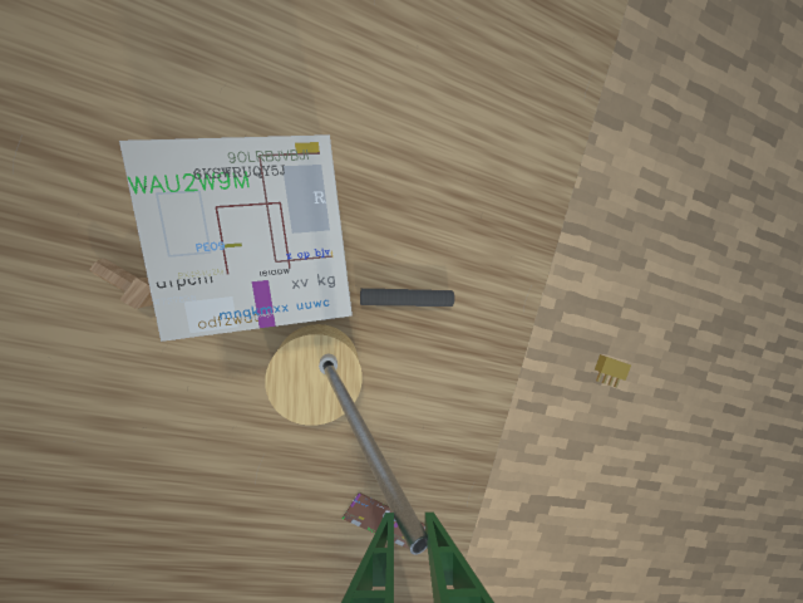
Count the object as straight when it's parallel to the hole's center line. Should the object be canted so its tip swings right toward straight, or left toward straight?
Right

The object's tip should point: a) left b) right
b

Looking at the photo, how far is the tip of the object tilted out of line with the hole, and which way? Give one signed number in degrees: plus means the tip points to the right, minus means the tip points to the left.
-14°

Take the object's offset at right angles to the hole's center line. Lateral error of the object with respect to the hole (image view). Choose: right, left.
Right

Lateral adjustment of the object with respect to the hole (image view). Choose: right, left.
Left

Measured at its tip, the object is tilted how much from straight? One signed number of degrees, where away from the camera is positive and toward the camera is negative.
-9°

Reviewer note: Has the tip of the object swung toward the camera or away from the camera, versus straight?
The tip has swung 9° toward the camera.
